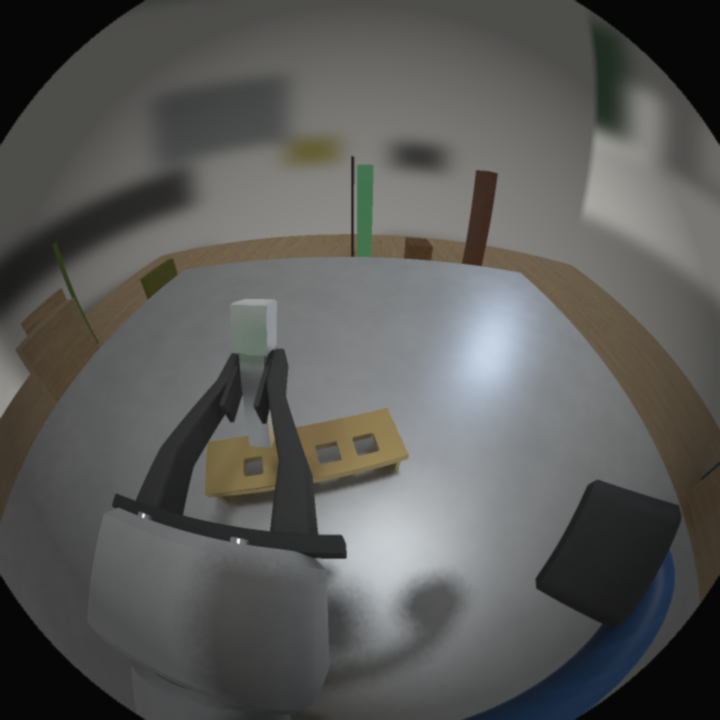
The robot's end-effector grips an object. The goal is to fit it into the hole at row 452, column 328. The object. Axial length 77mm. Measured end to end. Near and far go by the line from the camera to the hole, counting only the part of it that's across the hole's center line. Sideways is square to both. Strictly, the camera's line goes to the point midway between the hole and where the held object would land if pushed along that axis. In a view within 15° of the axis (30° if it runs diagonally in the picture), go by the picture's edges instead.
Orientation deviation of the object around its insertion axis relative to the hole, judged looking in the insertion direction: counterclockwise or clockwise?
clockwise
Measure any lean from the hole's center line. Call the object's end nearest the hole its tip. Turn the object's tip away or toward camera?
away
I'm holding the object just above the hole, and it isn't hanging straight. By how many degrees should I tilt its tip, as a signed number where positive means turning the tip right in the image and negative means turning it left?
14°
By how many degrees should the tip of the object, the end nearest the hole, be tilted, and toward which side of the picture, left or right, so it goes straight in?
14° to the right
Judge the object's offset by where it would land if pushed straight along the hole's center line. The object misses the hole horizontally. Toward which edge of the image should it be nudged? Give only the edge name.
right
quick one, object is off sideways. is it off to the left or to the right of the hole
to the left
